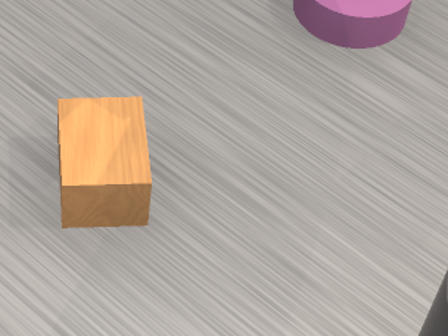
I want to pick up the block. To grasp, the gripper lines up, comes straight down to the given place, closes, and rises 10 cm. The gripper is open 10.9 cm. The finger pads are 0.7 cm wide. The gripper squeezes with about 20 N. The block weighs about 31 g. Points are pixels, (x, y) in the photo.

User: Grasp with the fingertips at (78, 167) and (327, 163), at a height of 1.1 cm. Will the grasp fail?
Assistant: Yes
